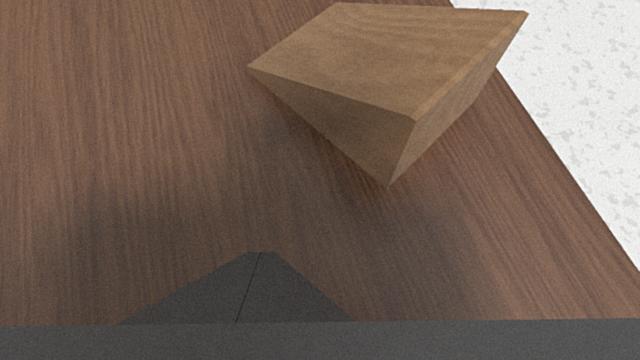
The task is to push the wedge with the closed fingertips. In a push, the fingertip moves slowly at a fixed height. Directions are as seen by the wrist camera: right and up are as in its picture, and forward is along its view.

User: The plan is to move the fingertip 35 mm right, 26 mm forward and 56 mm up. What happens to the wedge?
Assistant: It slides along with almost no turn.
